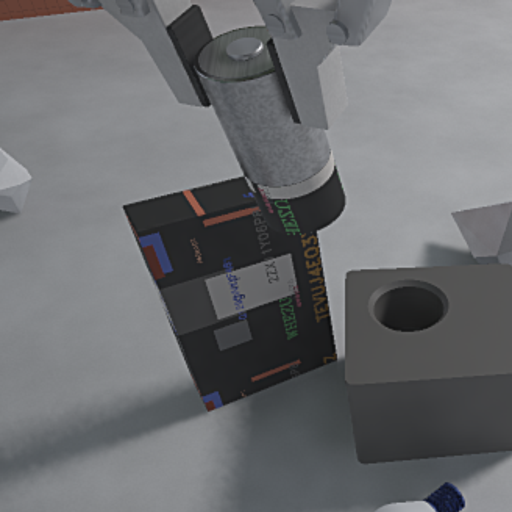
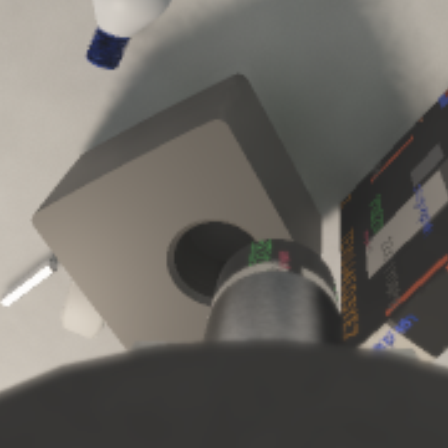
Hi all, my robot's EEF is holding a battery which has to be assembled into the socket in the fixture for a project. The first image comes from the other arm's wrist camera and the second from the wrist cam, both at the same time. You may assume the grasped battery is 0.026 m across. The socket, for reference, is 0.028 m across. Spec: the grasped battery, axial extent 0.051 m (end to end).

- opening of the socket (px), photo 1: (408, 304)
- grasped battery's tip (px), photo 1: (305, 206)
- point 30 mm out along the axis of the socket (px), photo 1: (405, 241)
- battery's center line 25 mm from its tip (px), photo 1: (278, 138)
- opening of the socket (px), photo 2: (217, 264)
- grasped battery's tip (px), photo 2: (276, 295)
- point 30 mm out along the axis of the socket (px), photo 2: (201, 323)
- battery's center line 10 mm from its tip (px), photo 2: (275, 315)
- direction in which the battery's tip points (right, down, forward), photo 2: [-0.02, -0.43, 0.90]
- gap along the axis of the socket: 53.7 mm
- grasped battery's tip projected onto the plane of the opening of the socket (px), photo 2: (289, 188)
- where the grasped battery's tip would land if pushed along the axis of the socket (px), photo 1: (326, 332)
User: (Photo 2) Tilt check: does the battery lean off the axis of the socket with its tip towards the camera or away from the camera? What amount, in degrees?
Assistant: 12° away
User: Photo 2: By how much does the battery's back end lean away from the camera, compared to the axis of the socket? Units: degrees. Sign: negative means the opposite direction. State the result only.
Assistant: -12
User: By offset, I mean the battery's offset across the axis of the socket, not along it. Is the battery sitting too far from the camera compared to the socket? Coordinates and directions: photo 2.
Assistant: No
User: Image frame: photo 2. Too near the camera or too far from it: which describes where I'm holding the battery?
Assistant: Too near the camera.
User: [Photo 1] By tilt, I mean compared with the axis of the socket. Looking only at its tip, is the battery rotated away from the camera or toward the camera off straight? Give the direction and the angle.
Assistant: Away from the camera, 8°
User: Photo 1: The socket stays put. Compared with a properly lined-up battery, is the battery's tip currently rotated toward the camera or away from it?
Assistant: The tip is rotated 8° away from the camera.
